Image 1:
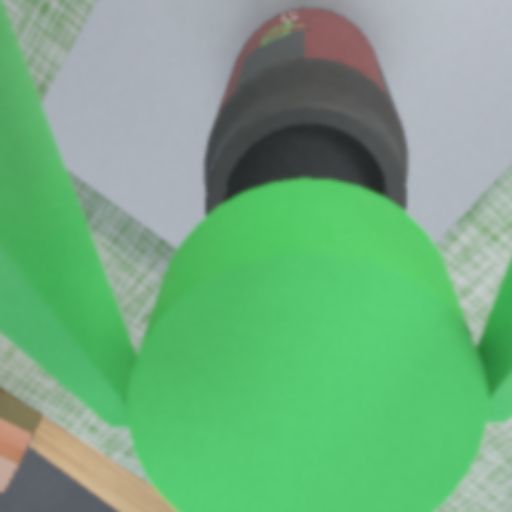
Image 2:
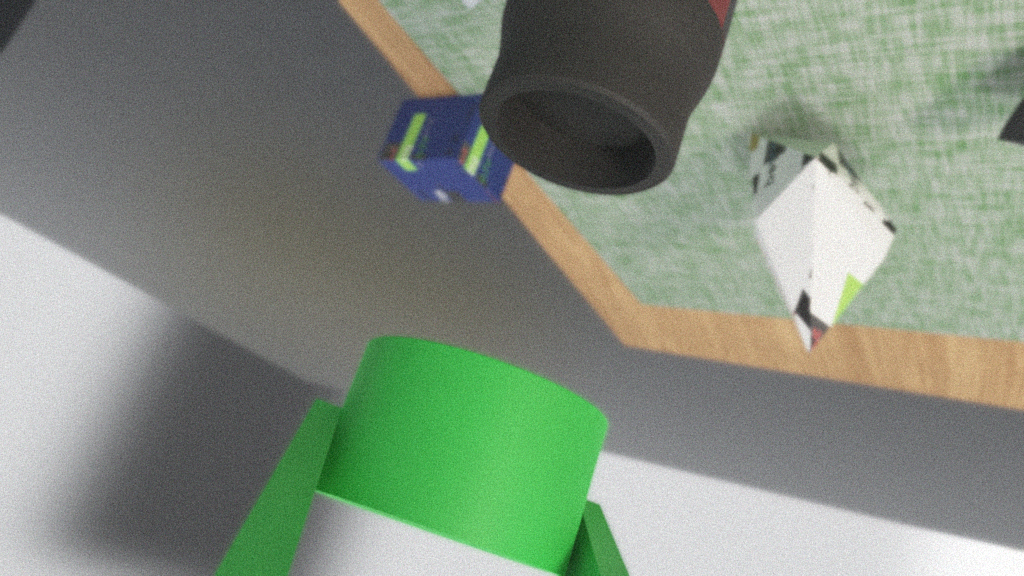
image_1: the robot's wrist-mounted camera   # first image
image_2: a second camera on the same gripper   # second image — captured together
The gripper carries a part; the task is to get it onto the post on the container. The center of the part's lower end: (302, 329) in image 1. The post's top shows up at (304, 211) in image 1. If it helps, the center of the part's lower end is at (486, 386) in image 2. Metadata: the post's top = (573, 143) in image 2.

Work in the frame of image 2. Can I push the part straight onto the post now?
Yes. It's lined up and straight, so guide it straight on.
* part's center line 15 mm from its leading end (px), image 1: (302, 374)
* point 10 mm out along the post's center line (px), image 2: (560, 182)
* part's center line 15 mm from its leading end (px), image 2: (461, 460)
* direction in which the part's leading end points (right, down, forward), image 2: [0.31, -0.89, 0.32]
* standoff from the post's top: 57.1 mm
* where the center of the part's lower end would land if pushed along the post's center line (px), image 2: (571, 143)
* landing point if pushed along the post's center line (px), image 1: (302, 212)
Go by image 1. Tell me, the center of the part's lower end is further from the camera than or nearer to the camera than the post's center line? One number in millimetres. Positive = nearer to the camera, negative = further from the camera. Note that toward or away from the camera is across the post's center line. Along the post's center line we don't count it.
-0.4
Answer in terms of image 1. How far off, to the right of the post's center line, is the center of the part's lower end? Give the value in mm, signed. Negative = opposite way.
-0.4
